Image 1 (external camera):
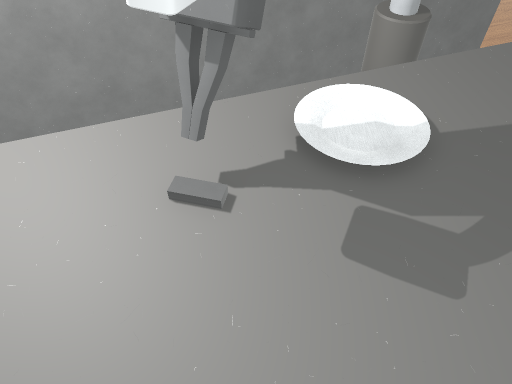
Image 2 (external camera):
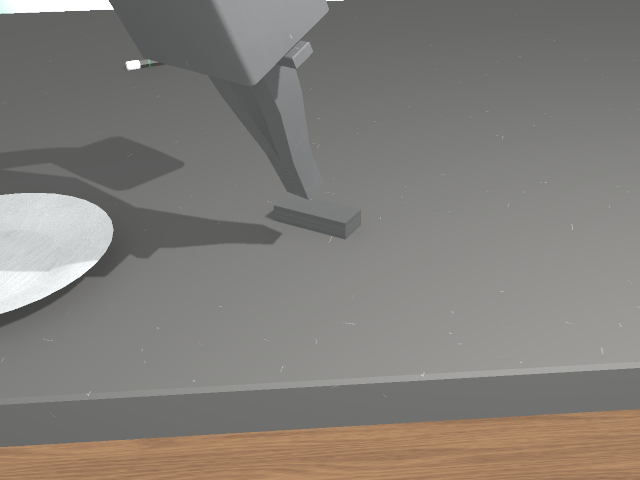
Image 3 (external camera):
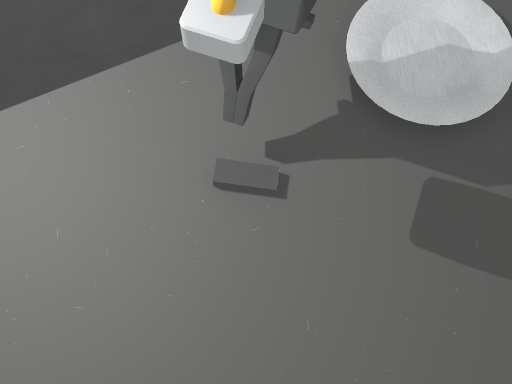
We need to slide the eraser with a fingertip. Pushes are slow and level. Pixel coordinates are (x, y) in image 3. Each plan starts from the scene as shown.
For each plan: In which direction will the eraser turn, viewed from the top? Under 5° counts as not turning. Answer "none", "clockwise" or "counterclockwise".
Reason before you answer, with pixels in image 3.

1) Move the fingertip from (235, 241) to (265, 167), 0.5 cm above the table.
Center of mass: (246, 176)
Looking along the push, its line passes 1.2 cm right of the center of mass.
Pushing on the right turns it counterclockwise.
Answer: counterclockwise

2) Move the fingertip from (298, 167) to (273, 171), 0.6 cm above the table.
Center of mass: (246, 176)
The line of the push goes through the center of mass.
That leaves almost no lever to turn it.
Answer: none
